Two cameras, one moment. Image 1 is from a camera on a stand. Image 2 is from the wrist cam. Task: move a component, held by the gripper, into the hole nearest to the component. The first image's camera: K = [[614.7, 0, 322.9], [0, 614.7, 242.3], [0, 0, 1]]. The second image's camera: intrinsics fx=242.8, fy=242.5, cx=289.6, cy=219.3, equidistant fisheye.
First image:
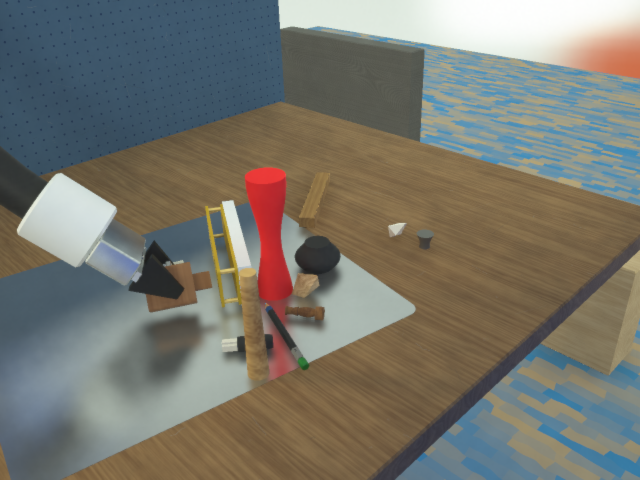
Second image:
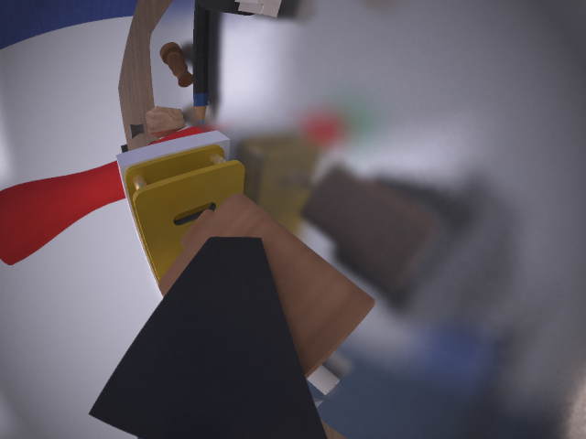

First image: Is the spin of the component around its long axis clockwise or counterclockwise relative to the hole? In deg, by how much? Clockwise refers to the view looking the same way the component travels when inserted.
counterclockwise, 38 degrees
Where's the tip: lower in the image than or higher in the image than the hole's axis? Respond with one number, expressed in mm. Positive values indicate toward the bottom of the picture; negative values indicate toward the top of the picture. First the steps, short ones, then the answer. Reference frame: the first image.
Tip at [210, 279], hole at [217, 280]
Gap along the axis ≈ 7.3 mm
Pushed straight in, it lands at [217, 278]
Its miss has a component of 2.6 px toward the top of the picture
Scale that way ≈ 0.92 px/mm
Offset = 2.6 / 0.92 = 2.8 mm
So: -2.8
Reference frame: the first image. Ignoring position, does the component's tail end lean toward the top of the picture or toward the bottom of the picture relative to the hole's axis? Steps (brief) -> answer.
Tip at [210, 279]
30 mm back along its center line: [182, 284]
If it were straight, that would be at [182, 283]
The difference has a component of 1.1 px toward the bottom of the picture
At about 0.94 px/mm, that's 1.1 / 0.94 = 1.2 mm
Its tail end leans asin(1.2 / 30) = 2° that way, so its tip points toward the top of the picture
So: down
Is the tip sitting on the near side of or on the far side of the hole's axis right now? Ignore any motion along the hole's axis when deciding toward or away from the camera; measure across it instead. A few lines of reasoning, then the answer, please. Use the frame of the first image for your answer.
The first image: tip at [210, 279], hole at [217, 280]
The second image: tip at [195, 226], hole at [195, 213]
Let g be the gap along the axis, d the offset away from the first image's camera, and s the offset downward in the first image
s ≈ -2.8 mm
In the first image it looks 7.3 mm out along the axis: 1.0 g + 0.02 d = 7.3
In the second image it looks 4.1 mm out along the axis: 0.7 g + 0.7 d - 0.11 s = 4.1
Solving: g = 7.3 mm, d = -1.9 mm
So: near side
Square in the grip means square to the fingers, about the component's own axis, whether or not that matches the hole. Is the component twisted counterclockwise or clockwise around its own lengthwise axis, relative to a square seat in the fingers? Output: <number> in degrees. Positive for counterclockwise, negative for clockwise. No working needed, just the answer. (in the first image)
24
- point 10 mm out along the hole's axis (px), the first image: [208, 282]
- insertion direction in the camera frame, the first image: [0.97, -0.15, 0.19]
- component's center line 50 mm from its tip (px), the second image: [277, 319]
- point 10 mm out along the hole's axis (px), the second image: [206, 227]
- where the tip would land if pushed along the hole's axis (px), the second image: [188, 216]
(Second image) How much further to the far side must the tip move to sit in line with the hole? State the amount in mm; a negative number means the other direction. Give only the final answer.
1.4
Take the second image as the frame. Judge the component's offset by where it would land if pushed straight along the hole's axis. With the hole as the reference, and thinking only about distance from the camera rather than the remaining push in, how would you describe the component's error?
Closer to the camera than the target
